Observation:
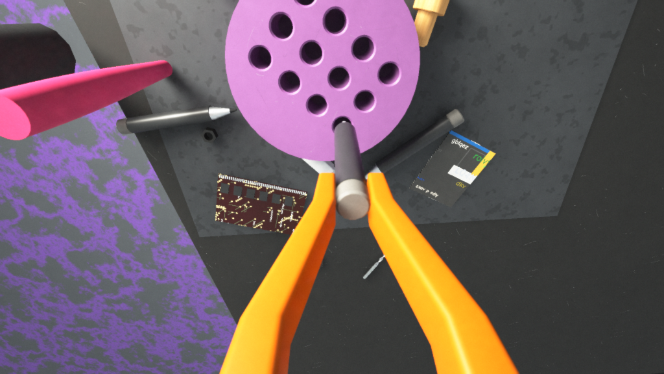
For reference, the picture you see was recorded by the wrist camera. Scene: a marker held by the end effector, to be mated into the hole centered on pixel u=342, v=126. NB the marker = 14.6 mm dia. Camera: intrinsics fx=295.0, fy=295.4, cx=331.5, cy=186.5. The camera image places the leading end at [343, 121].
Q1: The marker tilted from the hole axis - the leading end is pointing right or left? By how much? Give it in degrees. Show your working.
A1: Leading end at [343, 121]
50 mm back along its center line: [346, 147]
If it were straight, that would be at [346, 147]
The difference has a component of 0.0 px left
At about 1.68 px/mm, that's 0.0 / 1.68 = 0.0 mm
Its back end leans asin(0.0 / 50) = 0° that way
Answer: 0 deg

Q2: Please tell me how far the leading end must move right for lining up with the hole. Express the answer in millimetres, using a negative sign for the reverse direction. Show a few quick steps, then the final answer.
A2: Leading end at [343, 121], hole at [342, 126]
Gap along the axis ≈ 20.5 mm
Pushed straight in, it lands at [342, 114]
Its miss has a component of 1.6 px right
Scale that way ≈ 1.23 px/mm
Offset = 1.6 / 1.23 = 1.3 mm
Answer: -1.3

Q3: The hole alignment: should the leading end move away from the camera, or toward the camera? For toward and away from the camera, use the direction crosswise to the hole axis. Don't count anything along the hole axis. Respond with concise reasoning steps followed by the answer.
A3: Leading end at [343, 121], hole at [342, 126]
Gap along the axis ≈ 20.5 mm
Pushed straight in, it lands at [342, 114]
Its miss has a component of 12.6 px toward the camera
Scale that way ≈ 1.21 px/mm
Offset = 12.6 / 1.21 = 10.4 mm
Answer: away
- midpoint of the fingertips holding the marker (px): [350, 187]
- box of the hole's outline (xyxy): [333, 117, 352, 135]
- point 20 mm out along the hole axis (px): [343, 135]
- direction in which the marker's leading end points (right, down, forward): [0.00, -0.50, 0.87]
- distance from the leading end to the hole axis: 10.5 mm
